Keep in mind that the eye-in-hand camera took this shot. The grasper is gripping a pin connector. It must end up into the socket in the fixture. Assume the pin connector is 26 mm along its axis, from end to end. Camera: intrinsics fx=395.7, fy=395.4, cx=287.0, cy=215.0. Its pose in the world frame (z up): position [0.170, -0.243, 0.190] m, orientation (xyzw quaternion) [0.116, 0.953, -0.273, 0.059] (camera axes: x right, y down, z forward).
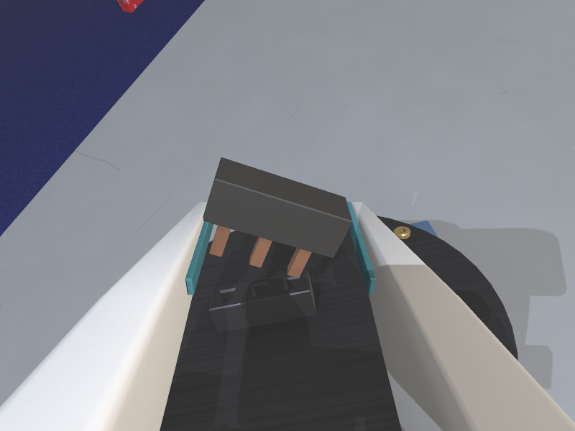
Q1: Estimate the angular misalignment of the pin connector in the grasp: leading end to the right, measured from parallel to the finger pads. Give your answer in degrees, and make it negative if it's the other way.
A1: -20
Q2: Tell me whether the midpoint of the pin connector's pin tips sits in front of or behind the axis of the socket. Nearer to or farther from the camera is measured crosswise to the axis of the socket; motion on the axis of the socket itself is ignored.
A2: in front
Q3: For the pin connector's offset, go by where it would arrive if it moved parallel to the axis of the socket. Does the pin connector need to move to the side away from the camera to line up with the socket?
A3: Yes
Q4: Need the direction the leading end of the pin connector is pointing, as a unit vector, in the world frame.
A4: [0.56, 0.32, -0.76]
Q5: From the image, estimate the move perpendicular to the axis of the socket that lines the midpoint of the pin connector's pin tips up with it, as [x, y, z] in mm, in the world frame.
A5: [3.9, -11.3, -5.7]
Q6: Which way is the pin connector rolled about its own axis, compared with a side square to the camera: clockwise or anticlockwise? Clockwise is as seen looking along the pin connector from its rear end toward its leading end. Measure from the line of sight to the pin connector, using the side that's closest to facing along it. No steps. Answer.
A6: anticlockwise
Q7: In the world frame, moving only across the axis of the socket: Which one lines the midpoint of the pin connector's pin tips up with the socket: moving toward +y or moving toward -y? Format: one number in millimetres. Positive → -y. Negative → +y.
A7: 11.3
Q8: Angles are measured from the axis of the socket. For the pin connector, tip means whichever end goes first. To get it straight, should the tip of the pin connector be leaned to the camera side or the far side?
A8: Lean it 11° to the camera side.
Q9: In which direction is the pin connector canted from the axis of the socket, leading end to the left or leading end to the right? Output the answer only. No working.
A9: left
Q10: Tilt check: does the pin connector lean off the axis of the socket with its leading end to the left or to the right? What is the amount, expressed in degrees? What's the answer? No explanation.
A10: 31° left
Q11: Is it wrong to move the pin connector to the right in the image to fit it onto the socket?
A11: Yes
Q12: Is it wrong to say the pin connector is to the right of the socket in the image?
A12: No
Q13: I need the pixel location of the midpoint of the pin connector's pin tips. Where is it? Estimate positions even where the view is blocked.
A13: [255, 262]
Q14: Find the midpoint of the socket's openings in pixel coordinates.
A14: [259, 288]
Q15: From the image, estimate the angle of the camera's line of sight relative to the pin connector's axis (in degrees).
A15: 52
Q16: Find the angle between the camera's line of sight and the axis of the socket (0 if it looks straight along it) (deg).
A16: 51
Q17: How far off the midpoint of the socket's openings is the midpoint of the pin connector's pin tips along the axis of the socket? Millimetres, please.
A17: 20.8 mm
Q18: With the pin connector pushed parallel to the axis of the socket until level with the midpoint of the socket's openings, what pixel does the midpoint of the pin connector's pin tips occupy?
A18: [271, 312]
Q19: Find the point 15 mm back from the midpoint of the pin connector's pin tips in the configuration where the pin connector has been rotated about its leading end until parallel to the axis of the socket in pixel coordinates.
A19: [241, 220]
